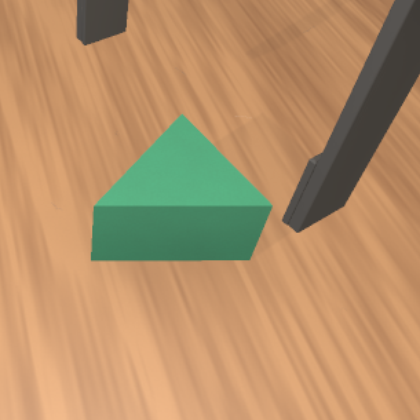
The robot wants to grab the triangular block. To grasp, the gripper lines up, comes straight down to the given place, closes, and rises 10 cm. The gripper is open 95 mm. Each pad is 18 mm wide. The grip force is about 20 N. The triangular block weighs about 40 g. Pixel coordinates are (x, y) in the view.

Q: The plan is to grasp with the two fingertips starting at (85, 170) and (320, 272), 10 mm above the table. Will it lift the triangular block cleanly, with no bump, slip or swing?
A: Yes
